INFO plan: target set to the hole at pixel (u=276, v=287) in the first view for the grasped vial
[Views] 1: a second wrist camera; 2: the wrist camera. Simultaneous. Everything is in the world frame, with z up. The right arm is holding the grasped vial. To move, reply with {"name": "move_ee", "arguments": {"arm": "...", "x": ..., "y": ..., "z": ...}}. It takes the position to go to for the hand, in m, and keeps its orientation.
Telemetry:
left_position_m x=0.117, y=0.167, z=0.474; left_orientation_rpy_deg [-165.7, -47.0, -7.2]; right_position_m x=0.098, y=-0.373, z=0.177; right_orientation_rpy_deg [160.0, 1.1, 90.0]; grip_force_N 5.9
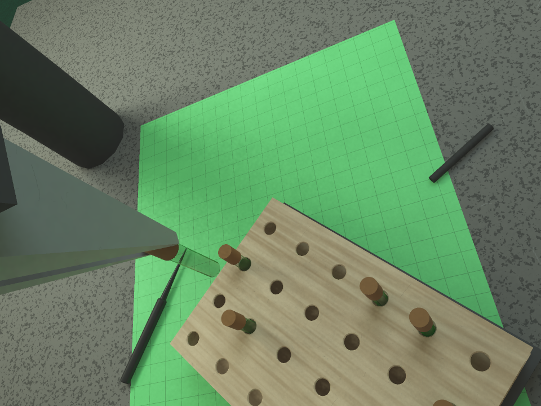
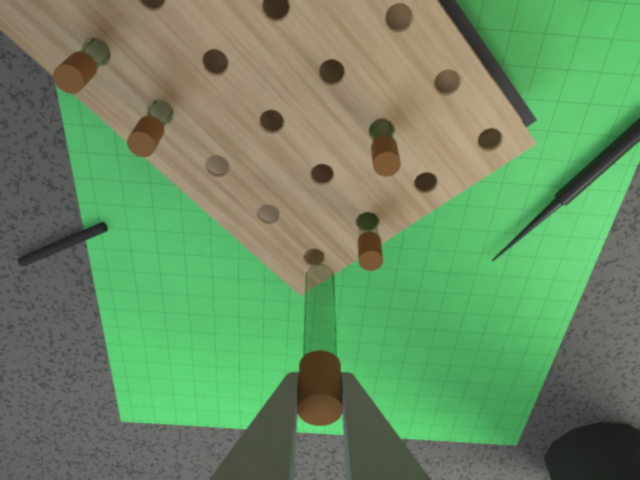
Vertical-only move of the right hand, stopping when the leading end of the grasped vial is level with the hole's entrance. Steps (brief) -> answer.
Now at x=0.098, y=-0.373, z=0.177
Move by x=0.000, y=0.000, z=-0.084
x: 0.098 + 0.000 = 0.098
y: -0.373 + 0.000 = -0.373
z: 0.177 - 0.084 = 0.093
Answer: {"name": "move_ee", "arguments": {"arm": "right", "x": 0.098, "y": -0.373, "z": 0.093}}
